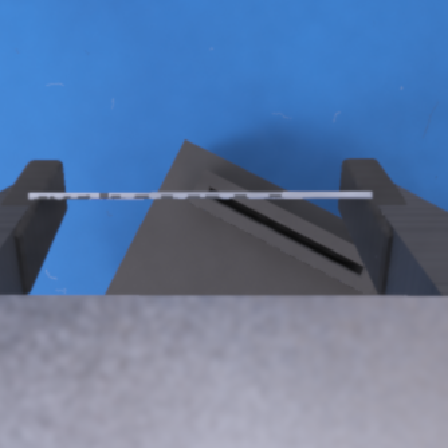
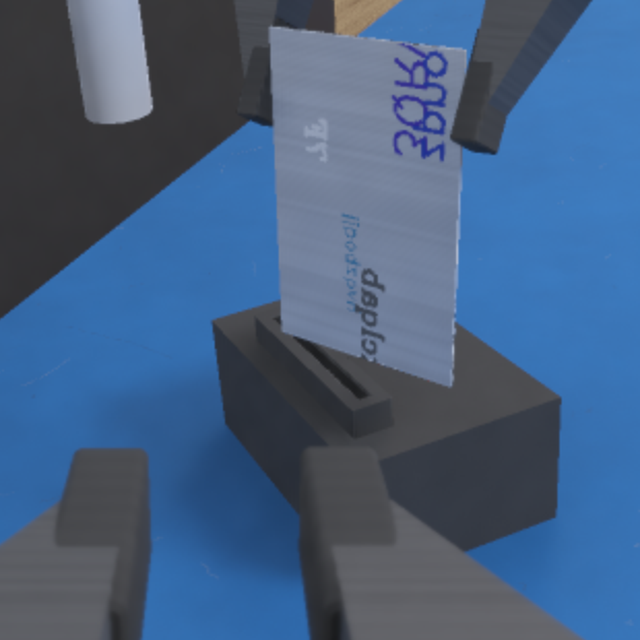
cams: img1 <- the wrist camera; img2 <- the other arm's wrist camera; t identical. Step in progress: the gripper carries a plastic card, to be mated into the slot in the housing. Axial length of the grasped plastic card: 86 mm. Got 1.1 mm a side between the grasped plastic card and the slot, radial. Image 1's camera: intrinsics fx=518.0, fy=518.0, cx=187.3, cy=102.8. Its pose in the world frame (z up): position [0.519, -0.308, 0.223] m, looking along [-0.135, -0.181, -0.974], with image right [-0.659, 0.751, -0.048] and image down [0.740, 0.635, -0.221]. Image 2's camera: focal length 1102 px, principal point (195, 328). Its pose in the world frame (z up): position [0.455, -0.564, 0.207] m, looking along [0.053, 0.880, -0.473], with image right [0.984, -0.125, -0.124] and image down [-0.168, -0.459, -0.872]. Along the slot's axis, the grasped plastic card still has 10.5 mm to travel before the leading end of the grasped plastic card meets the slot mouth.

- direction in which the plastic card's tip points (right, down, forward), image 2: [0.07, 0.88, 0.47]
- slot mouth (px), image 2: (317, 352)
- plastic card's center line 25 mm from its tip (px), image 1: (210, 196)
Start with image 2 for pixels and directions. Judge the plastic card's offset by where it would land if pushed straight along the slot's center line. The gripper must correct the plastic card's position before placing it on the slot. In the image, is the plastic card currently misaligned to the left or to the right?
To the right
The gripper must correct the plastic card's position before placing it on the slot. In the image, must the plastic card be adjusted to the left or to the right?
To the left
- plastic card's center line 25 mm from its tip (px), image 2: (362, 274)
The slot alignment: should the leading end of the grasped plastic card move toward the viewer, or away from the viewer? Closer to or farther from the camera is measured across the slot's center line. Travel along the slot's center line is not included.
away
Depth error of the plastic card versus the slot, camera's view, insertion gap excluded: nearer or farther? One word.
nearer
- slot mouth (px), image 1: (284, 230)
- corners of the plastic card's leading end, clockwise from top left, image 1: (134, 196), (294, 195), (294, 198), (134, 198)
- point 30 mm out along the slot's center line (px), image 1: (298, 232)
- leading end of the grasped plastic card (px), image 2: (362, 357)
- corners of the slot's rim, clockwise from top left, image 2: (272, 316), (281, 313), (369, 394), (359, 398)
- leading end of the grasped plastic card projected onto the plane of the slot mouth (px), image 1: (213, 198)
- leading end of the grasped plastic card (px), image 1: (213, 197)
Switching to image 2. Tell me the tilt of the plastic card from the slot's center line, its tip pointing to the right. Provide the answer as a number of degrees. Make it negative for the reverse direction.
-2.9
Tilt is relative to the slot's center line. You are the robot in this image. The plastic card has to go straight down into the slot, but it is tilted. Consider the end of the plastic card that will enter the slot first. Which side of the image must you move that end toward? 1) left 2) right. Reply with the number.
2
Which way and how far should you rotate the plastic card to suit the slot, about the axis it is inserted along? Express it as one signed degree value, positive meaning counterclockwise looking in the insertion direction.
-27.3°
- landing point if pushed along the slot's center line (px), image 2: (364, 390)
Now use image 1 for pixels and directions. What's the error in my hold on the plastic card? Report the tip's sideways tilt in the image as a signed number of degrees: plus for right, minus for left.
1.8°
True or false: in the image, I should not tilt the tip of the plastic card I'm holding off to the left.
False
